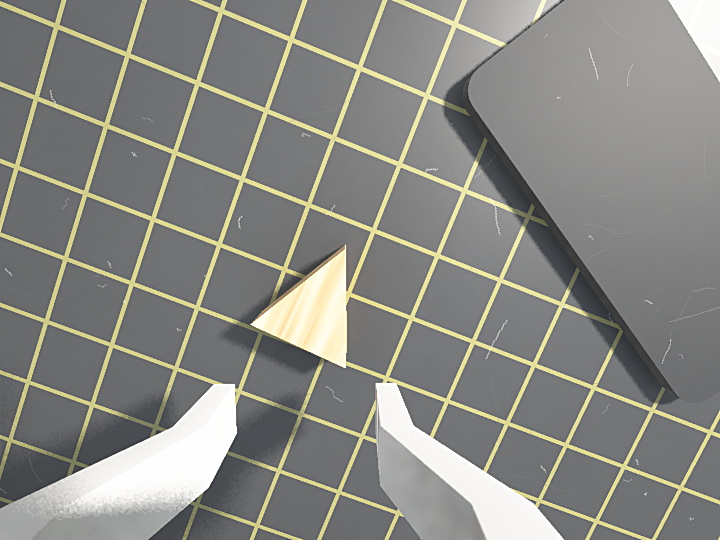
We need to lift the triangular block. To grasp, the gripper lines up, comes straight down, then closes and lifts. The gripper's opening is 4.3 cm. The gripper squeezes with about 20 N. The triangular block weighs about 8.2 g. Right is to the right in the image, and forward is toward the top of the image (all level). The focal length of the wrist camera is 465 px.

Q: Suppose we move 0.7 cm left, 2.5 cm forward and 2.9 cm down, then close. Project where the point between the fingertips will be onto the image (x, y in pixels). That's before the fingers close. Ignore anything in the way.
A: [293, 307]

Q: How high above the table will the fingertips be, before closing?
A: 1.1 cm

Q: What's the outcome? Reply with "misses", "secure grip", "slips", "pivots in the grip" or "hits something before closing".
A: secure grip

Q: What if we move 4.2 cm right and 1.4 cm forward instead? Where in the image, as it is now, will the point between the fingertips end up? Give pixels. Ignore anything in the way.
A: [443, 364]

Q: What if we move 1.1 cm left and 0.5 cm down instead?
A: [272, 401]
